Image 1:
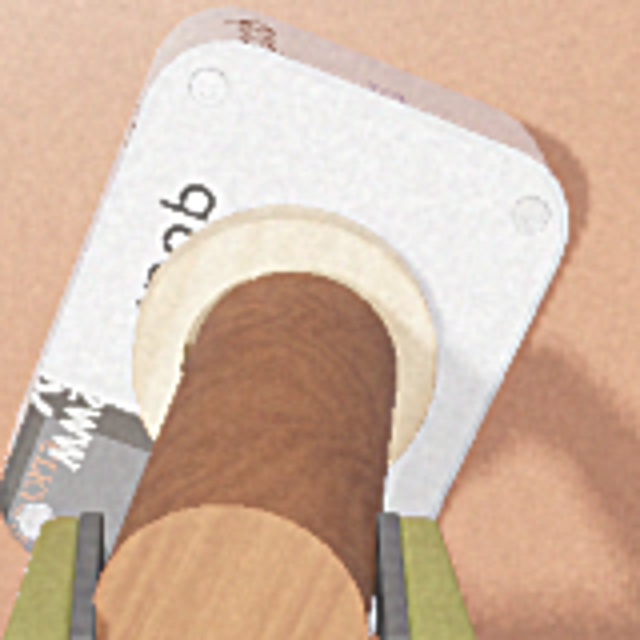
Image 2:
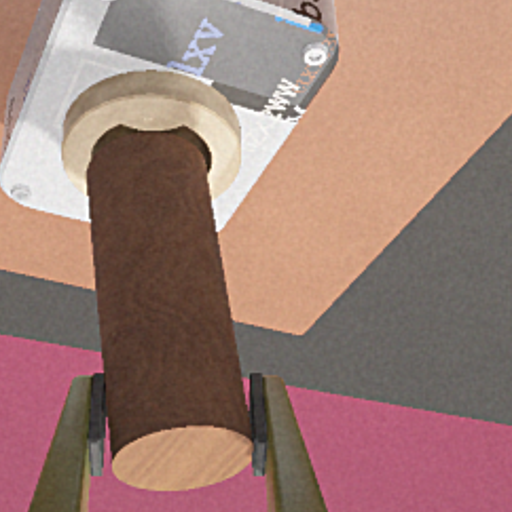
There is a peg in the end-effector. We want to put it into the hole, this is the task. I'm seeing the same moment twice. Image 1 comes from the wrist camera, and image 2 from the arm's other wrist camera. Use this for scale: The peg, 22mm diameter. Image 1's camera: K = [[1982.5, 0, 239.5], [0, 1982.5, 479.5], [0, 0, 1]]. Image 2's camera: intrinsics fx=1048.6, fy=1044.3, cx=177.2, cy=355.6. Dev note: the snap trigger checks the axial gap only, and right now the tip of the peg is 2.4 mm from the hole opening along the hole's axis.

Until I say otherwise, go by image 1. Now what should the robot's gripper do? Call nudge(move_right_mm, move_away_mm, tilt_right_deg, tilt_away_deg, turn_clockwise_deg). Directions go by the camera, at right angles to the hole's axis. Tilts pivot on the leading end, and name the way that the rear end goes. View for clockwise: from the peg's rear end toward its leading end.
nudge(-1.0, 0.7, 7, 0, 0)
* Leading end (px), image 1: (294, 370)
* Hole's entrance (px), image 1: (284, 369)
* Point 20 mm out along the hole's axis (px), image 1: (288, 441)
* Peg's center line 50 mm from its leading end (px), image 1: (240, 585)
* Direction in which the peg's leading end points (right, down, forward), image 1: [0.11, -0.41, 0.91]
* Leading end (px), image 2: (146, 174)
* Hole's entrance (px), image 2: (151, 161)
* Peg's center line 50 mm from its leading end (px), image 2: (177, 414)
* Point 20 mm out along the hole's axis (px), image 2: (150, 249)
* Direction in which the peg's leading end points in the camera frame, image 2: [-0.11, -0.85, 0.52]
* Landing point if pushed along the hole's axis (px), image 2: (146, 164)
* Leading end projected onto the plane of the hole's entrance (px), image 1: (293, 362)
